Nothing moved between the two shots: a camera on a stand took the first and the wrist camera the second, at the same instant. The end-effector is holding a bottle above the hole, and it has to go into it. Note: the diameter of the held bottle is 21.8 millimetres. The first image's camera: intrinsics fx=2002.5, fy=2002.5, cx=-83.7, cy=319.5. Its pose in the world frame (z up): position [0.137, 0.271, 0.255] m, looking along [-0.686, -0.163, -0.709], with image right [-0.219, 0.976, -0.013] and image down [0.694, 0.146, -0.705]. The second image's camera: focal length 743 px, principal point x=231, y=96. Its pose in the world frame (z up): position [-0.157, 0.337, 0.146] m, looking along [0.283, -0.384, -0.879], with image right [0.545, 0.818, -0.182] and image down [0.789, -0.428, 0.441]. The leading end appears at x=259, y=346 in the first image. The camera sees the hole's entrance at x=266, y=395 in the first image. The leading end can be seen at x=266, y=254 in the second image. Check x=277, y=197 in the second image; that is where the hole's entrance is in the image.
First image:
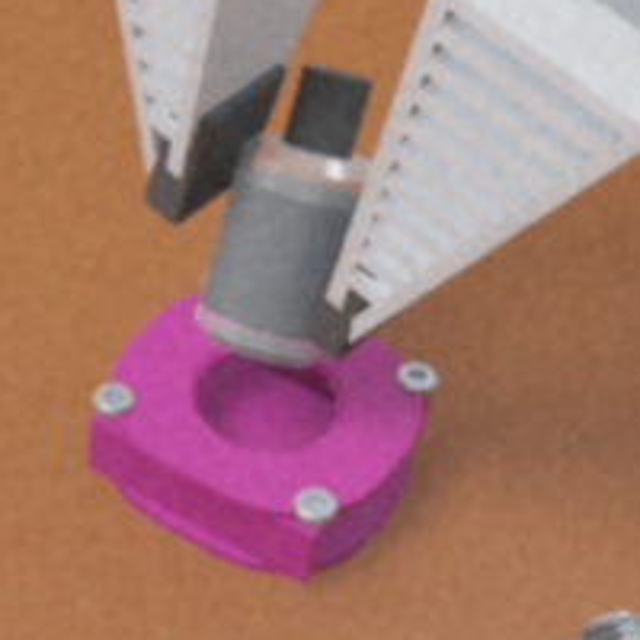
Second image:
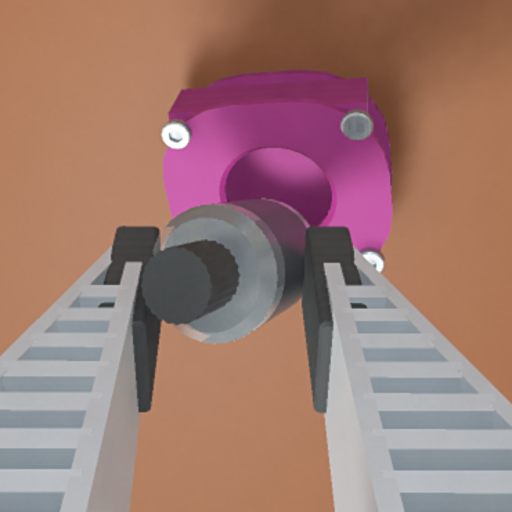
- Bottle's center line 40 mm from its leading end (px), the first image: x=331, y=99
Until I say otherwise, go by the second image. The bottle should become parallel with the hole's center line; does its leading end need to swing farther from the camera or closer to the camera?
Closer
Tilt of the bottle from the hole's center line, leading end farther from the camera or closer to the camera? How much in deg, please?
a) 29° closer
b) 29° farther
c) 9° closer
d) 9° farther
b
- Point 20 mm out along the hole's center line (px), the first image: x=280, y=307
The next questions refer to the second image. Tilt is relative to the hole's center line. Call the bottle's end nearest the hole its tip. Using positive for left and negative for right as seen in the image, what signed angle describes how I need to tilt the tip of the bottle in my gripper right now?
15°
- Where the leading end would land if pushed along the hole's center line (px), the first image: x=250, y=407
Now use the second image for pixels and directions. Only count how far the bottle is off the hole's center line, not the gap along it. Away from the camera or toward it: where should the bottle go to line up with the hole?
Toward it
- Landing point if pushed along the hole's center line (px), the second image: x=276, y=212
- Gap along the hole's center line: 14.1 mm
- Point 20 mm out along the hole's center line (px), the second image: x=263, y=256
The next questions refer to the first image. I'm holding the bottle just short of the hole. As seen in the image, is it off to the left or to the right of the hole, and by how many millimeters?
To the left, 2.3 mm
